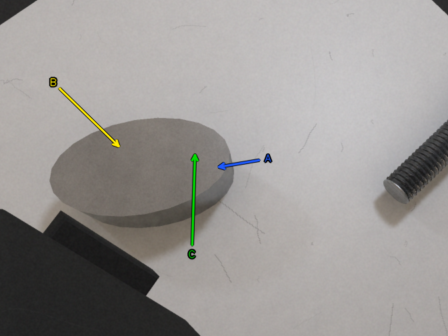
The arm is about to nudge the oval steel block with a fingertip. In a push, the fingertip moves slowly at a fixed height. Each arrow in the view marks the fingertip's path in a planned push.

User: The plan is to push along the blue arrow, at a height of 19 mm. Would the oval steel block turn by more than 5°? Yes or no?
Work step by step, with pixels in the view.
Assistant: The push goes from [259, 160] to [219, 166].
In the view, it goes mostly left.
The center of mass is at [148, 175].
The push's line passes through the center of mass.
Pushing left, through the center of mass, slides it with almost no turn.
Answer: No
